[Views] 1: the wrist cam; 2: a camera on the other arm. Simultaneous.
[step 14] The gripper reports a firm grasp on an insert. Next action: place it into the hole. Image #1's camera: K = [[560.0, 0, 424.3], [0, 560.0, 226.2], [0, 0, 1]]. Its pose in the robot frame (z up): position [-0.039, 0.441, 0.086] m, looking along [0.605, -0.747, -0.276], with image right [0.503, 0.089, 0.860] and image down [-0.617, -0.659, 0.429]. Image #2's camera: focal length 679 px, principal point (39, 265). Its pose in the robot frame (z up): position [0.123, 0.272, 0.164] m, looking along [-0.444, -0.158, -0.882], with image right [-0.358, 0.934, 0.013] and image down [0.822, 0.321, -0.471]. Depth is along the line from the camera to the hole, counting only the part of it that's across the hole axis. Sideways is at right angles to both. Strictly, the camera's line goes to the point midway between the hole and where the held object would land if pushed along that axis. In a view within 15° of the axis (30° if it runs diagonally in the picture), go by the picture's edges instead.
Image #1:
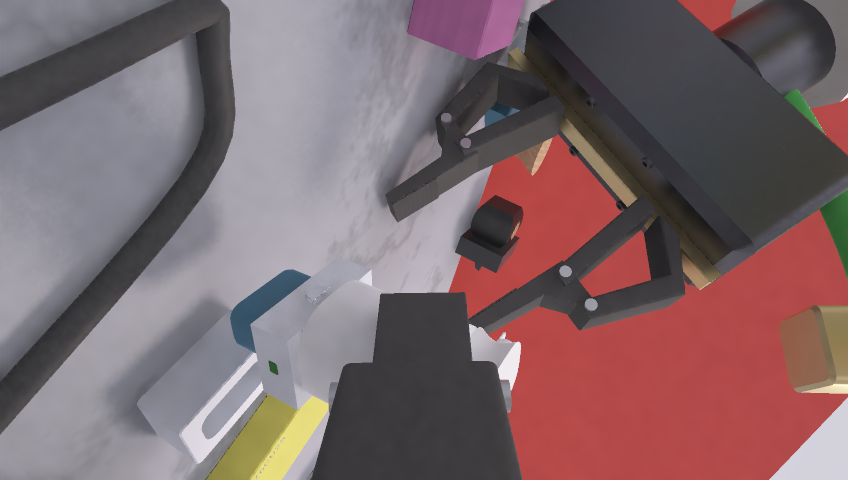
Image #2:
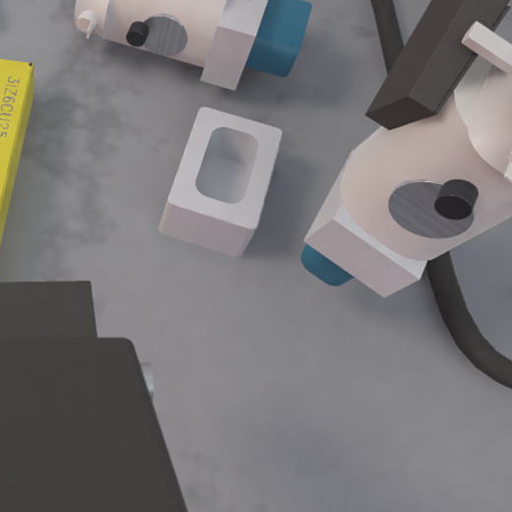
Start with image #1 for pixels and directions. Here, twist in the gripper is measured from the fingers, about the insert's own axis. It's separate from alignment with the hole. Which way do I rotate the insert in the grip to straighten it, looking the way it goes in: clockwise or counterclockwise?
counterclockwise
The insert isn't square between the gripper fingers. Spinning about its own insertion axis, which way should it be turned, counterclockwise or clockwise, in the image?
counterclockwise
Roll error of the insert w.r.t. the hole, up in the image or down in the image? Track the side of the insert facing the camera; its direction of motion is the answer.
Up
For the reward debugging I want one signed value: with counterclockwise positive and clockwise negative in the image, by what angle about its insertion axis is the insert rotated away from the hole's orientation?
-13°
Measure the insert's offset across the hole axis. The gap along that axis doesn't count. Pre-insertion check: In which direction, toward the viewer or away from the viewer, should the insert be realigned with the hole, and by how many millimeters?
Away from the viewer, 23.8 mm
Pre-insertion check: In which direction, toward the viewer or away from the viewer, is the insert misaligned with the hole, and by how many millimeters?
Toward the viewer, 23.8 mm
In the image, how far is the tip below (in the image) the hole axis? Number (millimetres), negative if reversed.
-24.8
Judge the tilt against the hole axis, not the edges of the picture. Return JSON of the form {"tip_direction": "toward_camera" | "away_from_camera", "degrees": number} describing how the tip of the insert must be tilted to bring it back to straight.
{"tip_direction": "toward_camera", "degrees": 12}
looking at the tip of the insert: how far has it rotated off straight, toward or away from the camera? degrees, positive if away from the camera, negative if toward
+12°
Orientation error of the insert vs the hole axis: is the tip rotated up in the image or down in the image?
Down
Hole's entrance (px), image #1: (235, 398)
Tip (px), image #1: (264, 304)
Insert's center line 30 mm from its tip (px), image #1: (355, 345)
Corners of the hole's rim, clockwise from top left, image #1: (261, 355), (267, 375), (208, 443), (198, 425)
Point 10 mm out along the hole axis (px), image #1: (262, 416)
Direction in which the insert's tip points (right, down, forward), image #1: [-0.86, -0.27, 0.43]
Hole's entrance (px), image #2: (227, 164)
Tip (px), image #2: (333, 244)
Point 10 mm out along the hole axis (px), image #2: (237, 140)
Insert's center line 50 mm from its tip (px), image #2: (497, 131)
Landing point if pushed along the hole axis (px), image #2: (330, 247)
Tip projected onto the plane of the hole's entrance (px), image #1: (259, 301)
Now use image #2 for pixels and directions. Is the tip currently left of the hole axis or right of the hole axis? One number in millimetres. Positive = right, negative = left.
+33.2
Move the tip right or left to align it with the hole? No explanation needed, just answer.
Left
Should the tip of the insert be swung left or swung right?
It should be swung right.
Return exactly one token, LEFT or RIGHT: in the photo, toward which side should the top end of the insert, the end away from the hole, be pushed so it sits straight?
LEFT
